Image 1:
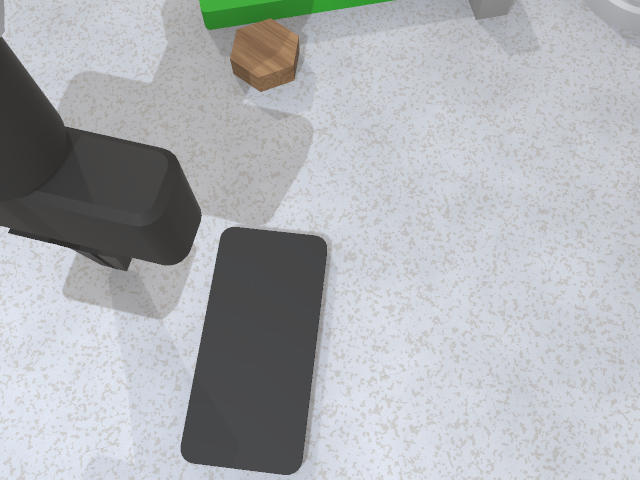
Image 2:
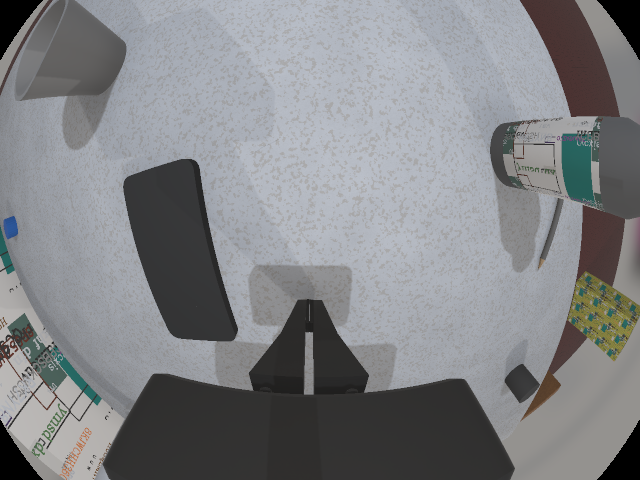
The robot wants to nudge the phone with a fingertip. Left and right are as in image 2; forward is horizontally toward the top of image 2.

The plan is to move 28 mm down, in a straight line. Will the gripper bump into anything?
Yes.

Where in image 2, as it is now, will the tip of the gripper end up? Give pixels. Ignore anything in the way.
(310, 285)

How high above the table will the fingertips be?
-24 mm

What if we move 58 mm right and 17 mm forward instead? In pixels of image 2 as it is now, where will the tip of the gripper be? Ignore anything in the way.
(389, 281)

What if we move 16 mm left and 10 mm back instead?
(288, 315)

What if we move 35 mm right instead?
(357, 302)
